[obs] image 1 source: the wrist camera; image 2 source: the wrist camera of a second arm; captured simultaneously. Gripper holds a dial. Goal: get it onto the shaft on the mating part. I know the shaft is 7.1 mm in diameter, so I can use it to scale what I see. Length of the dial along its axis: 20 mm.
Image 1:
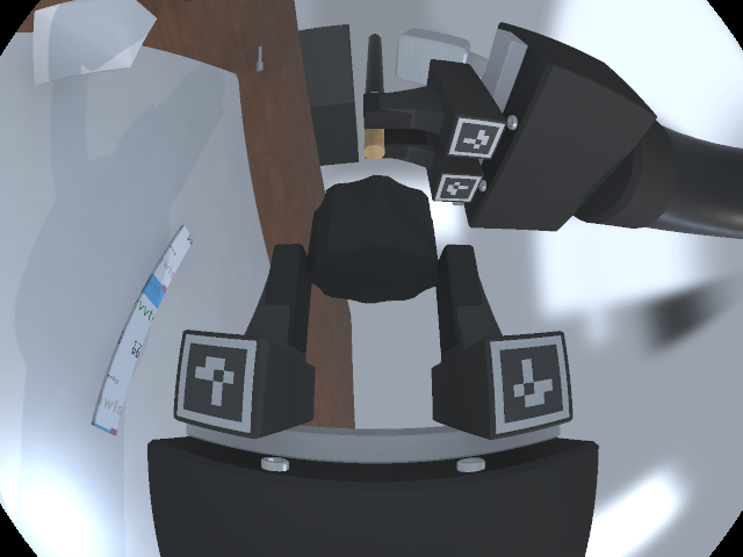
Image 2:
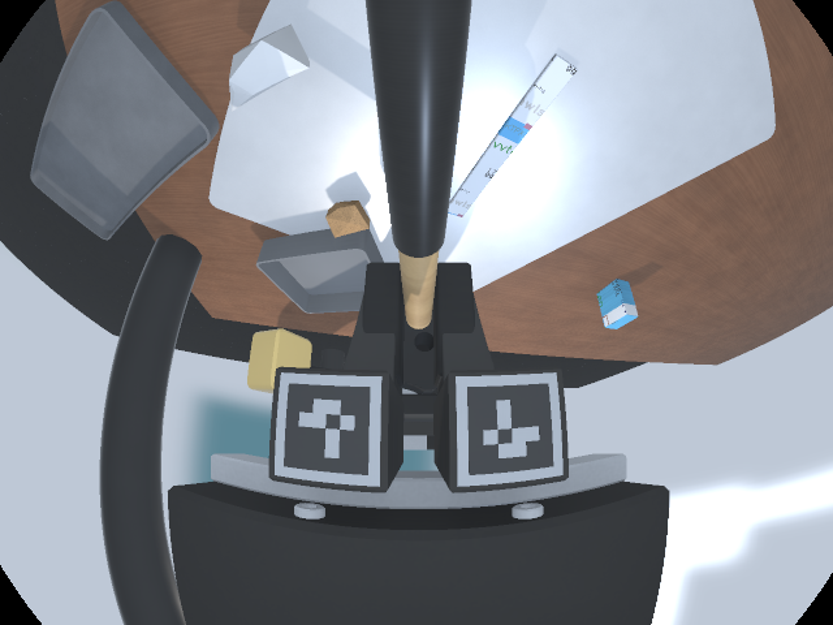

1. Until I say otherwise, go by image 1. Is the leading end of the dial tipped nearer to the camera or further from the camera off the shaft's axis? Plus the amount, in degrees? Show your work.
Leading end at [373, 217]
20 mm back along its center line: [373, 279]
If it were straight, that would be at [373, 281]
The difference has a component of 1.6 px nearer to the camera
At about 1.39 px/mm, that's 1.6 / 1.39 = 1.2 mm
Its tail end leans asin(1.2 / 20) = 3° that way, so its leading end points further from the camera
=> further, 3 deg

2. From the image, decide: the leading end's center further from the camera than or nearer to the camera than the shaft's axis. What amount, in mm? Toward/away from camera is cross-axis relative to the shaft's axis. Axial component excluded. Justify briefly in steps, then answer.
Image 1: leading end at [373, 217], shaft at [374, 152]
Image 2: leading end at [424, 341], shaft at [418, 316]
Let g be the gap along the axis, d the offset away from image 1's camera, and s the offset to the right in image 1
s ≈ 0.0 mm
In image 1 it looks 19.0 mm out along the axis: 0.67 g + 0.75 d = 19.0
In image 2 it looks 2.1 mm across the axis (right is positive): 1.0 d = 2.1
Solving: g = 26.0 mm, d = 2.1 mm
=> further, 2.1 mm

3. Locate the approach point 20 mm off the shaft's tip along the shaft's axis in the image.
[374, 196]

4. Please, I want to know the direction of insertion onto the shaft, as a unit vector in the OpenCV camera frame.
[0.01, -0.93, 0.36]

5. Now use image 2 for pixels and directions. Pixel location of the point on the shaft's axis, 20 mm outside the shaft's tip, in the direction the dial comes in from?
[418, 337]

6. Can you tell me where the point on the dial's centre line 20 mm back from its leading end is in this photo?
[420, 354]

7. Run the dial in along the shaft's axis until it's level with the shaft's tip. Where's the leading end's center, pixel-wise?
[426, 316]

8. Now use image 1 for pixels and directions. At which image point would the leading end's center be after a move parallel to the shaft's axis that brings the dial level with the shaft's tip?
[374, 157]
